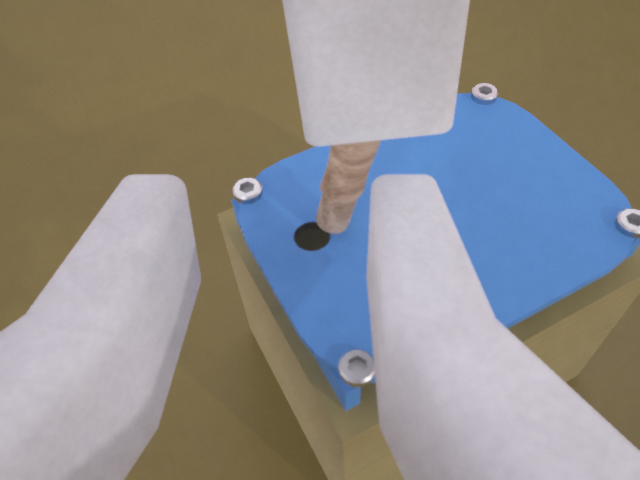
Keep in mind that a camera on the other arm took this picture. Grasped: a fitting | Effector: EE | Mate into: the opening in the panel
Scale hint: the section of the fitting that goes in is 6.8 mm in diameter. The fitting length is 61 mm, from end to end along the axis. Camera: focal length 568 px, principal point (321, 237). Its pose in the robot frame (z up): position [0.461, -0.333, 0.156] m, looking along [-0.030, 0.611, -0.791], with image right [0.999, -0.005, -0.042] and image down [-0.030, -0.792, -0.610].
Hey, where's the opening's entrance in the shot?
(312, 236)
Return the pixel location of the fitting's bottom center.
(332, 221)
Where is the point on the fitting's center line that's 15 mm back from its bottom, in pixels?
(348, 168)
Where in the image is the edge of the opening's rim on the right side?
(330, 234)
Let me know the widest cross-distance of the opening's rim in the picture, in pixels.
36
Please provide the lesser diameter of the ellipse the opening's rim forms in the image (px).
28
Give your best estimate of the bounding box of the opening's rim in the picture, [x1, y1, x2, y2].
[294, 222, 329, 250]
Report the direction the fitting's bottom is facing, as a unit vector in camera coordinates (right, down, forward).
[-0.18, 0.63, 0.76]
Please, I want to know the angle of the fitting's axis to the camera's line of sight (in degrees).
43
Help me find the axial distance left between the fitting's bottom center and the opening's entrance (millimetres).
1.3
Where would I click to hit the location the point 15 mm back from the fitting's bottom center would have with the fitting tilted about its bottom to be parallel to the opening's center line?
(329, 169)
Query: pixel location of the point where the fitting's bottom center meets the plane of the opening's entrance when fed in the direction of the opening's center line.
(332, 225)
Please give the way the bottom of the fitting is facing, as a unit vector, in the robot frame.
[-0.22, -0.03, -0.97]
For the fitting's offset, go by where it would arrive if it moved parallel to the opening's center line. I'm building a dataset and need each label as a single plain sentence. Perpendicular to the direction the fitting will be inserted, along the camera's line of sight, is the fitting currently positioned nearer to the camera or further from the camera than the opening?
It is positioned further from the camera.
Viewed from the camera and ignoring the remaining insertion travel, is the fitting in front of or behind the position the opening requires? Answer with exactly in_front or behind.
behind
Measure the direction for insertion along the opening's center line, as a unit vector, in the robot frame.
[0.00, 0.00, -1.00]
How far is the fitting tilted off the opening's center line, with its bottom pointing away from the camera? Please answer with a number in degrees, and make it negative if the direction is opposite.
-1
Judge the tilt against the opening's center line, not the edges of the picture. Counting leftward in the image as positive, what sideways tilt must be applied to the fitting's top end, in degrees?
13°
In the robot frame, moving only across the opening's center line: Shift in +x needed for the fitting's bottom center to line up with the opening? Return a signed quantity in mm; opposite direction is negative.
-4.1
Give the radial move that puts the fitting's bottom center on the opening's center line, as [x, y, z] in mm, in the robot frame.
[-4.1, -2.6, 0.0]
